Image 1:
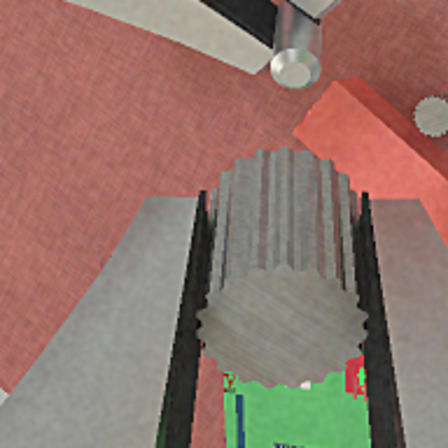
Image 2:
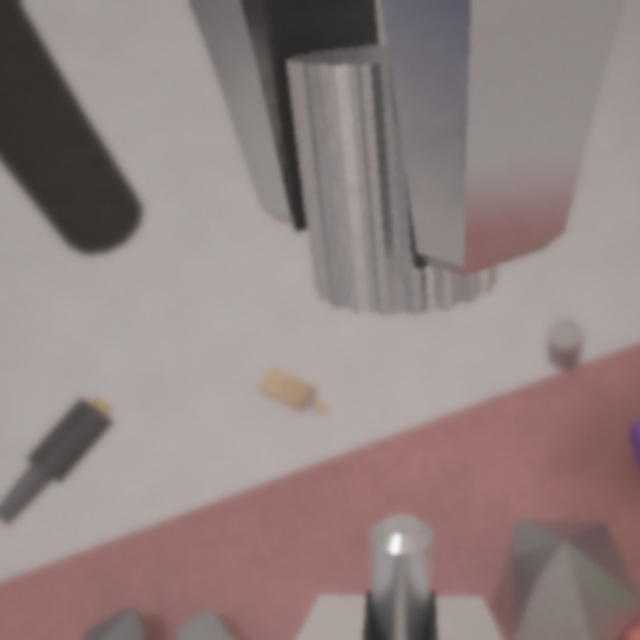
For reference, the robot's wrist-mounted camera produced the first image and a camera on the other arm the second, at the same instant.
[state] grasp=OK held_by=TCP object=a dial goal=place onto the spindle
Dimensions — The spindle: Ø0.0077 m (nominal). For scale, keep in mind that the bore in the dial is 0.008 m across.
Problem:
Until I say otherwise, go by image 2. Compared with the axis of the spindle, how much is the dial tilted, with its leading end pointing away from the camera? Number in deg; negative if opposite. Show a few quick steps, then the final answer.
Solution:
Leading end at (406, 283)
10 mm back along its center line: (399, 182)
If it were straight, that would be at (407, 182)
The difference has a component of 0.1 px nearer to the camera
At about 2.27 px/mm, that's 0.1 / 2.27 = 0.0 mm
Its rear end leans asin(0.0 / 10) = 0° that way
Answer: 0
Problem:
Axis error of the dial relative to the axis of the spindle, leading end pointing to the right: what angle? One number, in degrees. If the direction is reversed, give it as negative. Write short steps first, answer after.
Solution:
Leading end at (406, 283)
10 mm back along its center line: (399, 182)
If it were straight, that would be at (407, 182)
The difference has a component of 8.1 px to the left
At about 10.33 px/mm, that's 8.1 / 10.33 = 0.8 mm
Its rear end leans asin(0.8 / 10) = 5° that way, so its leading end points to the right
Answer: 5
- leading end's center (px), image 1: (283, 206)
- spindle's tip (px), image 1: (295, 74)
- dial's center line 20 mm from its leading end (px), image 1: (282, 322)
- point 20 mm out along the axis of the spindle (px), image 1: (288, 157)
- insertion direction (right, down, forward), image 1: [0.03, -0.59, 0.81]
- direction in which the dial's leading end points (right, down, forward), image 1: [-0.02, -0.54, 0.84]
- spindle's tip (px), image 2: (402, 524)
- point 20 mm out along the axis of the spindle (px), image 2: (404, 373)
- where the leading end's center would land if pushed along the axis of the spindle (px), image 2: (402, 524)
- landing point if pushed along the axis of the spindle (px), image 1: (295, 74)
